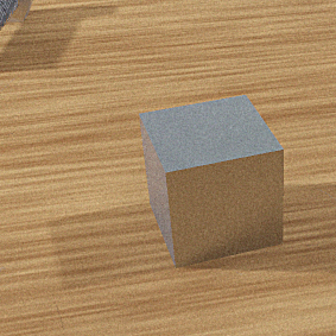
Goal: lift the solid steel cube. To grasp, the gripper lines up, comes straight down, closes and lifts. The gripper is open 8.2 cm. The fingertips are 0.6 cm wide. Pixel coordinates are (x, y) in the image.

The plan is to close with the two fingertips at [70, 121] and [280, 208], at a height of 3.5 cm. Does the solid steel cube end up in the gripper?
No
